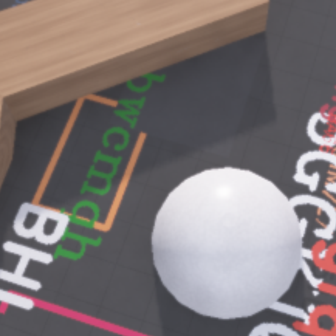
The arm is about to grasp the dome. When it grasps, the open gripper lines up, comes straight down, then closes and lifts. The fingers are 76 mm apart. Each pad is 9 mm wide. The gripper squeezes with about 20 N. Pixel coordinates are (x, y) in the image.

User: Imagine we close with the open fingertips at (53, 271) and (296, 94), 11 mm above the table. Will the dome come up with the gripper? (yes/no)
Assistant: no
